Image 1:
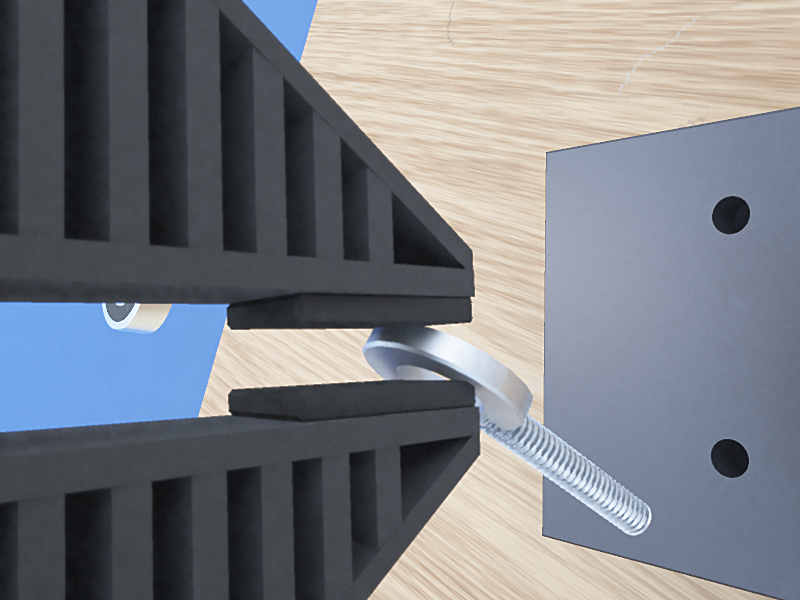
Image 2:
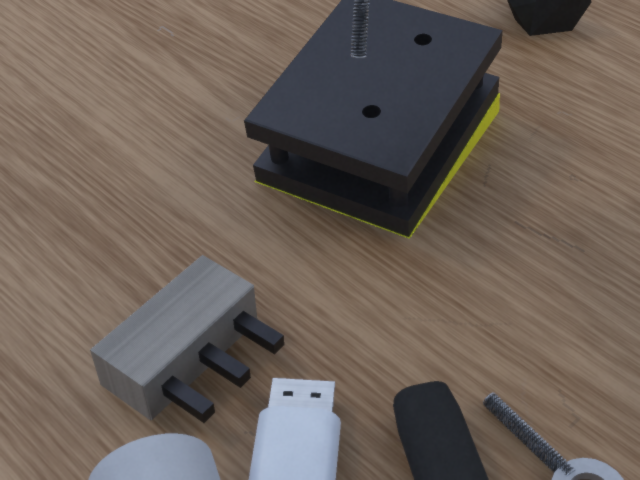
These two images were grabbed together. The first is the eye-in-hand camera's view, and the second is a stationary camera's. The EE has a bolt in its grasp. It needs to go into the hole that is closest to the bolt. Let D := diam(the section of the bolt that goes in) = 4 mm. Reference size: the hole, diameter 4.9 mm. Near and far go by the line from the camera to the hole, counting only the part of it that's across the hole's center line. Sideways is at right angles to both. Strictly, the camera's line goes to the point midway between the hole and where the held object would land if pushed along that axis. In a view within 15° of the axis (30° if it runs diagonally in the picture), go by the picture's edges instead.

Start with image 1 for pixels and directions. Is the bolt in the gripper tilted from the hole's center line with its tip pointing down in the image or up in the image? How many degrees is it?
33 degrees down
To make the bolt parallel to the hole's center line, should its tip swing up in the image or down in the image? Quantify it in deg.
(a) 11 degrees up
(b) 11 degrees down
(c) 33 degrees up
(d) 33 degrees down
c
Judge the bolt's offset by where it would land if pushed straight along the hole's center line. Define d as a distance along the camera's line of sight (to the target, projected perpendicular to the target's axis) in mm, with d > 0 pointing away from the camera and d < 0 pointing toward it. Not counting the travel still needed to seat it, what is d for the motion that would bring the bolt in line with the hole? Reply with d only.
-2.0
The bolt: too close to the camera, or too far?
Too far
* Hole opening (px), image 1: [729, 458]
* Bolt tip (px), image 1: [636, 518]
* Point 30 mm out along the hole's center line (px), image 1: [597, 492]
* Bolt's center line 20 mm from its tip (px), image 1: [518, 431]
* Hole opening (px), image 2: [371, 111]
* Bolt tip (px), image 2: [358, 56]
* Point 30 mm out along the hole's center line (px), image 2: [365, 20]
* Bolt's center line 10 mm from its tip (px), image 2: [360, 14]
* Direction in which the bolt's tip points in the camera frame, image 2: [-0.05, 0.95, 0.32]
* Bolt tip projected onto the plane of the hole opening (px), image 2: [363, 121]
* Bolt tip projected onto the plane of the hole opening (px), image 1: [726, 490]
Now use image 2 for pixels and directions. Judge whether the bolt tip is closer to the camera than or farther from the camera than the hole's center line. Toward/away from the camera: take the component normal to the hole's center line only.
Closer
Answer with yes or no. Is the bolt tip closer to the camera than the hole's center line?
Yes
